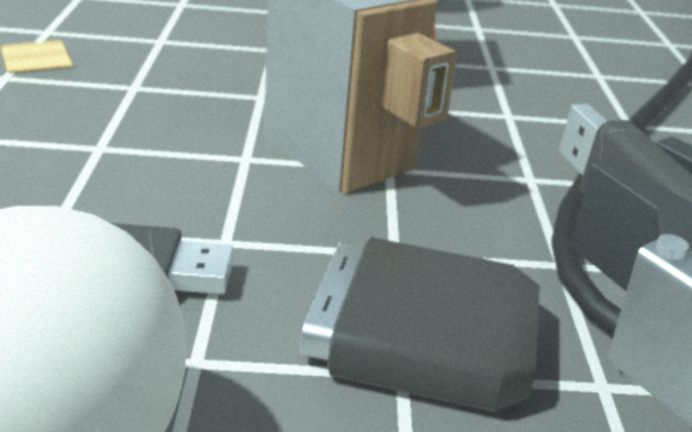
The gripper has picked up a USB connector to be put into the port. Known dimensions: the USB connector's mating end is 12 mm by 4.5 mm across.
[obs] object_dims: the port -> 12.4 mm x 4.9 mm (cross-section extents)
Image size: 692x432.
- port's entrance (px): (436, 90)
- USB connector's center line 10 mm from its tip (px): (598, 151)
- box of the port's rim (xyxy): [425, 64, 446, 114]
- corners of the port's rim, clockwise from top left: (431, 68), (446, 64), (440, 110), (425, 114)
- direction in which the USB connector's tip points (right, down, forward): [-0.35, -0.49, 0.80]
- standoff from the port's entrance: 34 mm
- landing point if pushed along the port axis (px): (466, 72)
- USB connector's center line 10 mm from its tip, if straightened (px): (609, 146)
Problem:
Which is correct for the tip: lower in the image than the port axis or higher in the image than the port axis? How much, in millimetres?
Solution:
higher, 7 mm
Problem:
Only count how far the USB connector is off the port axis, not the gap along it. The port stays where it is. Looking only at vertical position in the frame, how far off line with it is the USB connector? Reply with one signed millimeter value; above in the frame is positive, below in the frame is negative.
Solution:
+7 mm
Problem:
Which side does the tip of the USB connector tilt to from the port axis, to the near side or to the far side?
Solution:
far side
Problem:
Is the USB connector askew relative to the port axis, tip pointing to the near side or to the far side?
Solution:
far side
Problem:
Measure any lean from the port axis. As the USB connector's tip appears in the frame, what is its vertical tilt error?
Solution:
Tip tilted up
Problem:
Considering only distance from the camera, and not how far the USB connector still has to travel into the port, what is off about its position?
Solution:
It is too far from the camera
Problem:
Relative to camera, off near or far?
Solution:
Far
